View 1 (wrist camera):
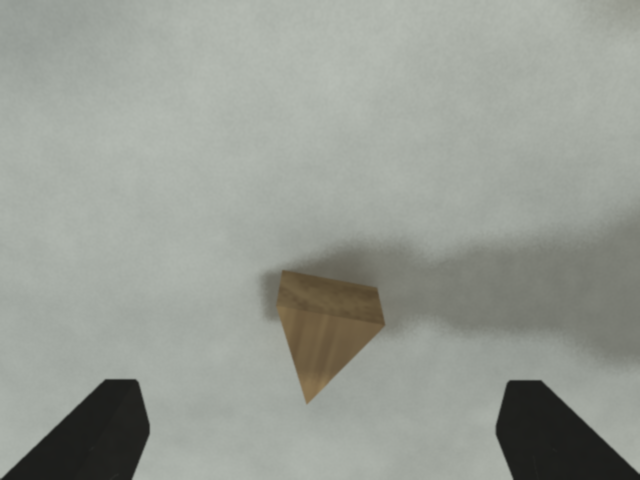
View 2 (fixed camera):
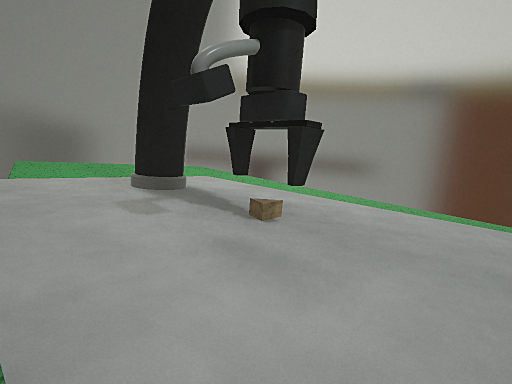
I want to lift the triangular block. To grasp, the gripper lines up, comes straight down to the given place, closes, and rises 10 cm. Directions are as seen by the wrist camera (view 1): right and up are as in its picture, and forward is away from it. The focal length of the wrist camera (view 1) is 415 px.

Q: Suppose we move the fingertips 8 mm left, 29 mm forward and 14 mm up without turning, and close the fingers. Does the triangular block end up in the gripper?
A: Yes
